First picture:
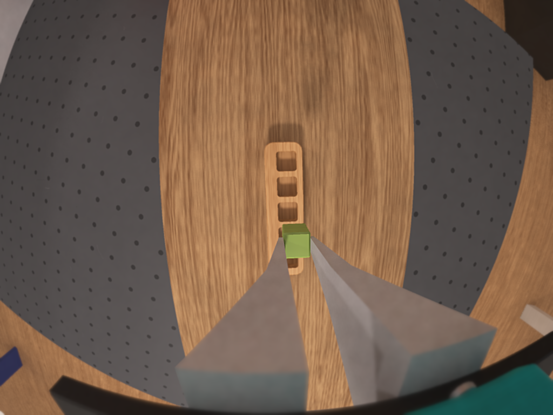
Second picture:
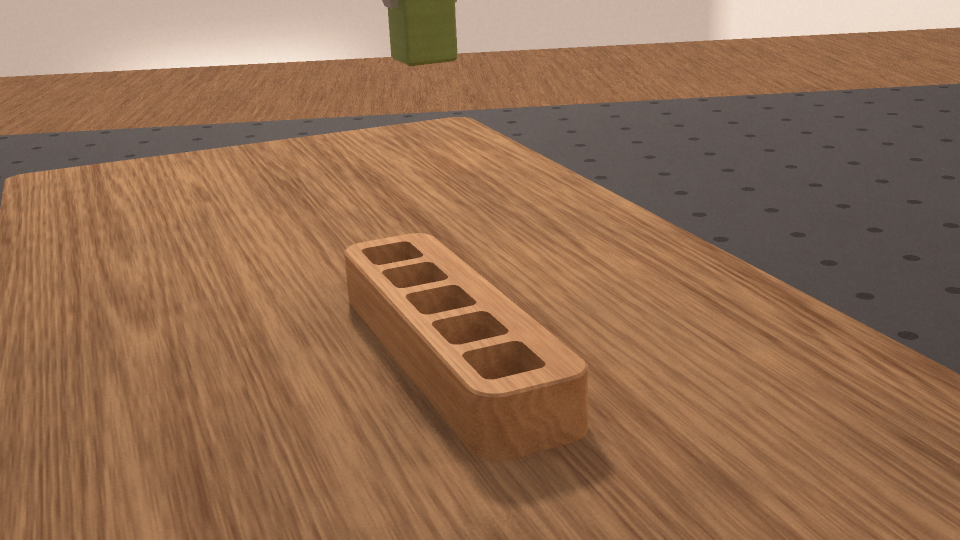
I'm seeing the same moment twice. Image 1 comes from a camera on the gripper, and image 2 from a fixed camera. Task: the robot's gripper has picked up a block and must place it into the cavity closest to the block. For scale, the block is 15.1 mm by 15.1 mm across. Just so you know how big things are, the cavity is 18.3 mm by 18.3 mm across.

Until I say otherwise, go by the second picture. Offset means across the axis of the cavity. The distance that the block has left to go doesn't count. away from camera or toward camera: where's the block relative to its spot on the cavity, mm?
away from camera, 1.2 mm
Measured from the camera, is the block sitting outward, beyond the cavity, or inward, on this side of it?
Outward
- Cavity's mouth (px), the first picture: (287, 212)
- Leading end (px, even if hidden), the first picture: (294, 234)
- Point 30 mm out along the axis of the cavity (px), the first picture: (289, 218)
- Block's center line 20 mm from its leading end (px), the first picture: (296, 244)
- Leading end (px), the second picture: (424, 60)
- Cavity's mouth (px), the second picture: (440, 299)
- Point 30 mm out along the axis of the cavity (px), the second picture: (434, 206)
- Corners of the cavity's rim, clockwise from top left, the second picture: (402, 294), (456, 283), (479, 304), (423, 315)
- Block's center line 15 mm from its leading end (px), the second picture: (420, 5)
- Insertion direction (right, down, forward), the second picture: [0.04, 0.93, 0.37]
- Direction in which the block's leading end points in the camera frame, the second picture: [0.04, 0.93, 0.37]
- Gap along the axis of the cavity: 73.0 mm
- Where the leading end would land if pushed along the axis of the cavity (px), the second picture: (438, 297)
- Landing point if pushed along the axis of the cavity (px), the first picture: (288, 213)
